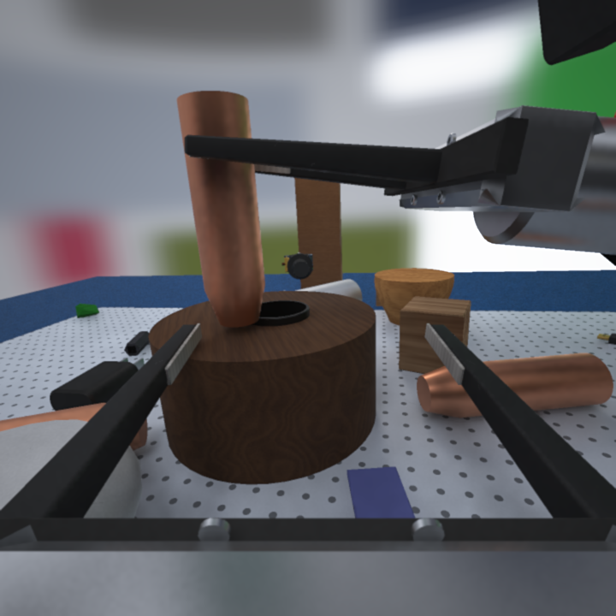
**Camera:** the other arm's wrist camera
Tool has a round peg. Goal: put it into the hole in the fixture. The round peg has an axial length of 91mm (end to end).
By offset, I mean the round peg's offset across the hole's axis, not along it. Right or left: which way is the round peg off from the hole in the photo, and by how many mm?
Left, 18.8 mm

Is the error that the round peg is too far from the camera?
No

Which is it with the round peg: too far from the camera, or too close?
Too close to the camera, 16.1 mm.
